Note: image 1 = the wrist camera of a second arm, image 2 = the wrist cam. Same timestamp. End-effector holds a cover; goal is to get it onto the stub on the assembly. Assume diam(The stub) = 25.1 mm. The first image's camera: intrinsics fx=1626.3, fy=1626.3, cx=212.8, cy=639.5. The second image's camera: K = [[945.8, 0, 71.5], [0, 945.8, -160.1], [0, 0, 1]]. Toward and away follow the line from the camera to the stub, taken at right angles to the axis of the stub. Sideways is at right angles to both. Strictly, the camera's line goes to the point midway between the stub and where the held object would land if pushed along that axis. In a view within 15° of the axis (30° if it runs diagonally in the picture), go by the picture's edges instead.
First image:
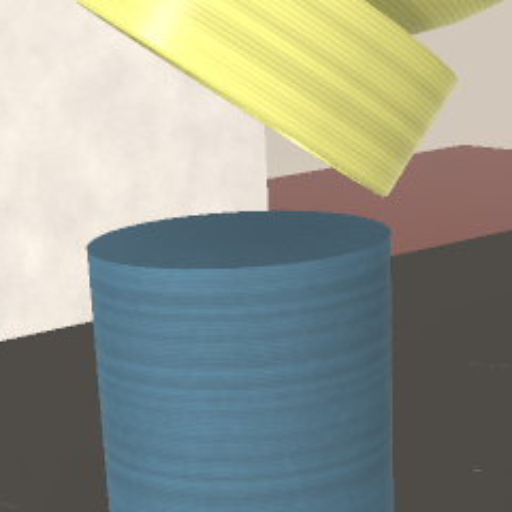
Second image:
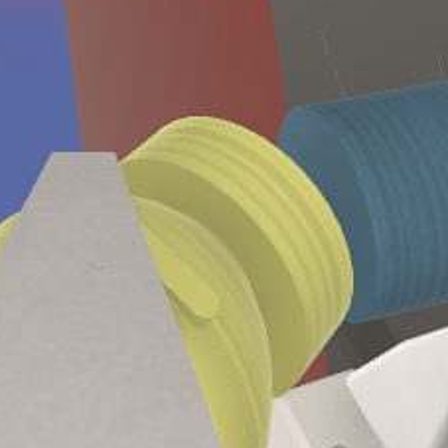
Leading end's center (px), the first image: (231, 101)
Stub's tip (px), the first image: (238, 237)
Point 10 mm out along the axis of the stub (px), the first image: (231, 111)
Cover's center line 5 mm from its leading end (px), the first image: (264, 44)
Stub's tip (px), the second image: (321, 211)
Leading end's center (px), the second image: (240, 227)
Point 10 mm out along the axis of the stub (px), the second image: (246, 226)
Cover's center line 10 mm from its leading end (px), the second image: (192, 276)
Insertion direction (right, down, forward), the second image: [0.97, -0.10, 0.22]
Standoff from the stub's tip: 10.8 mm
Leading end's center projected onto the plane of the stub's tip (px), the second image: (321, 211)
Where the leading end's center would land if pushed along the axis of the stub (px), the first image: (238, 237)

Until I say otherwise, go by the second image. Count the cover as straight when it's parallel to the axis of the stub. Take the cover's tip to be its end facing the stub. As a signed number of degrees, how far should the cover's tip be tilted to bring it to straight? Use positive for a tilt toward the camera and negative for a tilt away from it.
+26.5°

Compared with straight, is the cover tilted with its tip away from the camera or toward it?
It's tilted with its tip away from the camera.

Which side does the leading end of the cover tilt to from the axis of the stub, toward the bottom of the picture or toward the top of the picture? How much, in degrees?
Up, 23.5°

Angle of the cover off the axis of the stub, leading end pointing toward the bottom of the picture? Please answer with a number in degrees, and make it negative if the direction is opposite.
-23.5
